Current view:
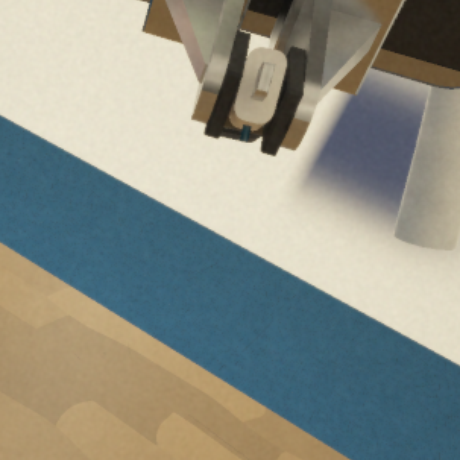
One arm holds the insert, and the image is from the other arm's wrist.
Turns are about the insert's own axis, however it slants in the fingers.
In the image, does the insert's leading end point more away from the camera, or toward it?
Toward
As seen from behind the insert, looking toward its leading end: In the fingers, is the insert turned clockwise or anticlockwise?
Clockwise
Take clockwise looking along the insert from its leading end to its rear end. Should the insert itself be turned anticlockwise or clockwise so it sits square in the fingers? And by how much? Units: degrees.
Clockwise, 4°
